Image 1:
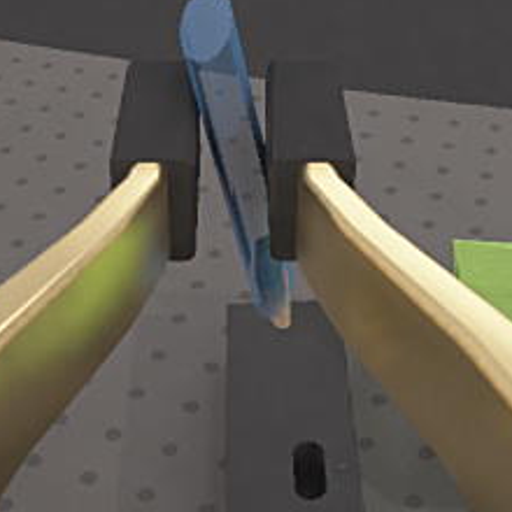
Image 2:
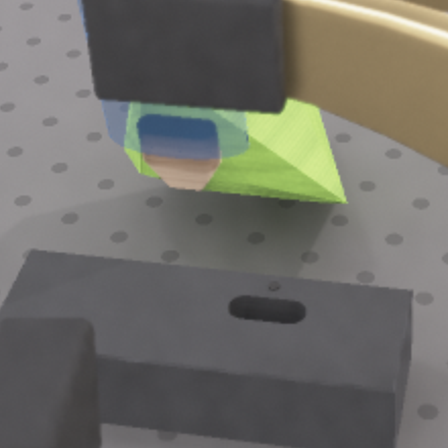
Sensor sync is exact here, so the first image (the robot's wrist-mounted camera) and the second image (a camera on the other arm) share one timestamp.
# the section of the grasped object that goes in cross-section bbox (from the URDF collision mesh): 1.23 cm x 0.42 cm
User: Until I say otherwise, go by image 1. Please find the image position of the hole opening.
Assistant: (309, 470)
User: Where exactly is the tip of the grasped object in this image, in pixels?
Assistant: (282, 315)
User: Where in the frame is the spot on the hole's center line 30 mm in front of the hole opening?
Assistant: (311, 359)
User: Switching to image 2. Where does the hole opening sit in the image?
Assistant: (267, 309)
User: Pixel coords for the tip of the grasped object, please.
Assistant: (186, 183)
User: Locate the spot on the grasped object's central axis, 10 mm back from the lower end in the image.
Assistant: (178, 140)
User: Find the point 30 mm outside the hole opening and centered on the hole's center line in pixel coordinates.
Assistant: (258, 172)
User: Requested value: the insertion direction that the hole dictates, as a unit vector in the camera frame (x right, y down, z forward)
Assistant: [0.03, 0.81, 0.59]
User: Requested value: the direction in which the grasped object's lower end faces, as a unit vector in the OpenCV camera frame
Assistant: [0.05, 0.69, 0.72]
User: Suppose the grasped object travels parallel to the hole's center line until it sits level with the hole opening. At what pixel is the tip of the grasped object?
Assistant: (201, 319)
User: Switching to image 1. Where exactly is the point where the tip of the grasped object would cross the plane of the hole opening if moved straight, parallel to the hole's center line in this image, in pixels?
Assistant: (283, 427)
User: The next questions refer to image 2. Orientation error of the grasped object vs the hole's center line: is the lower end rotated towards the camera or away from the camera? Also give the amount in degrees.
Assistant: 10 degrees away
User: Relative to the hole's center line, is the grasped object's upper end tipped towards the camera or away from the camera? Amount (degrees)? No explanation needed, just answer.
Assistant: 10 degrees towards
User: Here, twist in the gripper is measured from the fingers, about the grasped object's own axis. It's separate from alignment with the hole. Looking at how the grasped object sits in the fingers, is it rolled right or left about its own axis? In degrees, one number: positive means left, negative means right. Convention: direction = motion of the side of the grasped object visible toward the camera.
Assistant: 0
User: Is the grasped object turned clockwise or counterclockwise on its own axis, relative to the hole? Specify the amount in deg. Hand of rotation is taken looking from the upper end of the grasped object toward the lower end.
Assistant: 0 degrees
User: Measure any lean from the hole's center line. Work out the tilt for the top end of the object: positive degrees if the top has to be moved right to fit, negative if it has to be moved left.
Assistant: +2°
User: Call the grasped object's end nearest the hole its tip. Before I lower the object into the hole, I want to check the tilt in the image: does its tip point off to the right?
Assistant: Yes
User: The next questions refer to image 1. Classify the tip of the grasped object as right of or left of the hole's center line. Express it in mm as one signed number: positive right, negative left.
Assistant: -4.7
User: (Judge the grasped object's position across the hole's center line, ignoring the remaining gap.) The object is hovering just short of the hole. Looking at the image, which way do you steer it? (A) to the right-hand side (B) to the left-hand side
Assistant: A
